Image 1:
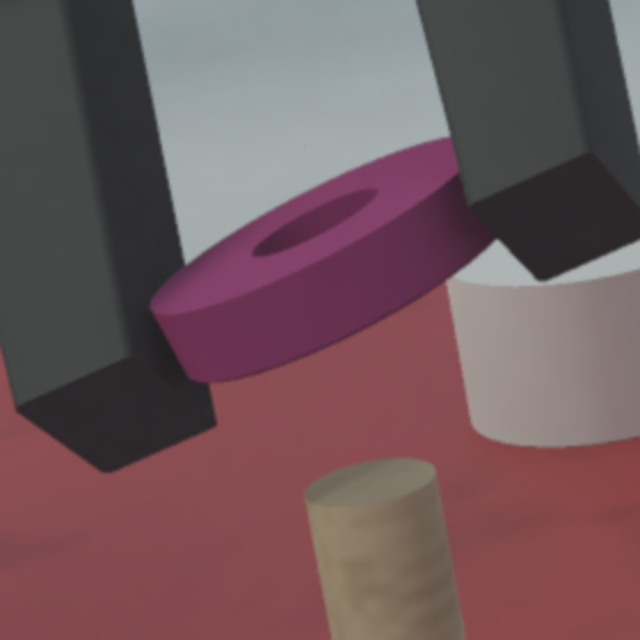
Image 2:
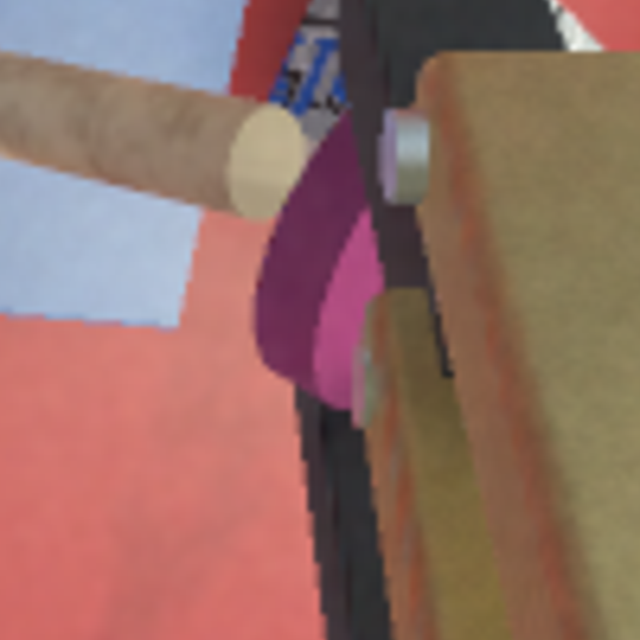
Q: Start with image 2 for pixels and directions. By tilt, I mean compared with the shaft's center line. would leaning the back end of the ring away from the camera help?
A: no
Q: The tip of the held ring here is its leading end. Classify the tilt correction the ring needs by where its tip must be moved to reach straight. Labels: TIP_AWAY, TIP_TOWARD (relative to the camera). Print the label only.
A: TIP_AWAY
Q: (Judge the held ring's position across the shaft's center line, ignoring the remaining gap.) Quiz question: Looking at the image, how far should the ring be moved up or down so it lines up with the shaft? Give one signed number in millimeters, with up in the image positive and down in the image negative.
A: +2 mm
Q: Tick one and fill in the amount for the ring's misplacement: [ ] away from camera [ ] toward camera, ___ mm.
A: Toward camera, 4 mm
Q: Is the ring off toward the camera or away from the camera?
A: toward the camera
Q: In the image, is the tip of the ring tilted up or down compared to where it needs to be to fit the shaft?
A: up
